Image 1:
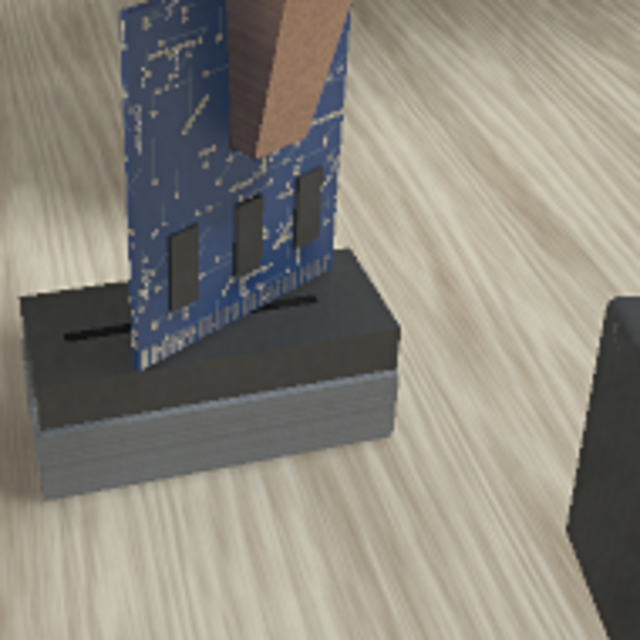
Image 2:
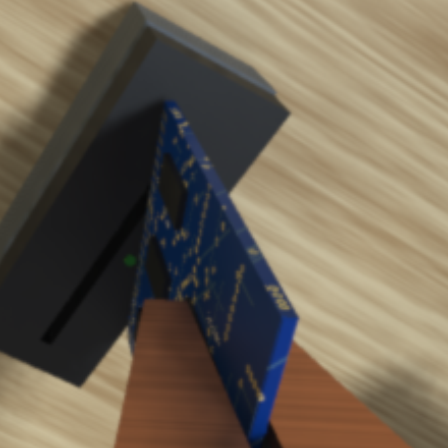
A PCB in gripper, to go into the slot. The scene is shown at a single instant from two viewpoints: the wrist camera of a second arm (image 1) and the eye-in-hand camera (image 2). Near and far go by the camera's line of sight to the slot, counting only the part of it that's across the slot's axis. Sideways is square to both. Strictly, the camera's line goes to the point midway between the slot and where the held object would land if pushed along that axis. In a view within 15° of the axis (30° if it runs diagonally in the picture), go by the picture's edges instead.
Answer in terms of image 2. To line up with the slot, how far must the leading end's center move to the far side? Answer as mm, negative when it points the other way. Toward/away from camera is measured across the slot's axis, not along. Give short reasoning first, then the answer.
Image 2: leading end at (148, 227), slot at (110, 250)
Image 1: leading end at (238, 315), slot at (193, 317)
Let g be the gap along the axis, d the offset away from image 2's camera, and s the offset to the right in image 2
s ≈ 7.4 mm
In image 2 it looks -2.4 mm out along the axis: 0.49 g + 0.87 d - 0.05 s = -2.4
In image 1 it looks 0.3 mm out along the axis: 0.78 g - 0.54 d - 0.3 s = 0.3
Solving: g = 1.2 mm, d = -3.0 mm
So: +3.0

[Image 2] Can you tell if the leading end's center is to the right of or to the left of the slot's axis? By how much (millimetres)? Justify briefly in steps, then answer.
Leading end at (148, 227), slot at (110, 250)
Gap along the axis ≈ 1.2 mm
Pushed straight in, it lands at (147, 224)
Its miss has a component of 42.6 px right
Scale that way ≈ 5.79 px/mm
Offset = 42.6 / 5.79 = 7.4 mm
So: 7.4 mm right

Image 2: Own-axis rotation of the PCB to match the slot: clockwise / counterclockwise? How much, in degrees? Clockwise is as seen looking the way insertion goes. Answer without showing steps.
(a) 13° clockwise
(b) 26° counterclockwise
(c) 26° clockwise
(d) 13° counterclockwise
c
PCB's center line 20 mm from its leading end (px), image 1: (240, 221)
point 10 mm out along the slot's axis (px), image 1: (193, 272)
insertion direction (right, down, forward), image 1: [0.00, 0.86, 0.51]
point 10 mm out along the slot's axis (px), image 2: (117, 278)
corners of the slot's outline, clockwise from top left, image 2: (180, 138), (193, 145), (51, 345), (39, 340)
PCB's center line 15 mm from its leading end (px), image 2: (162, 269)
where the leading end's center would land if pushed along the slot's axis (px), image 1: (238, 321)
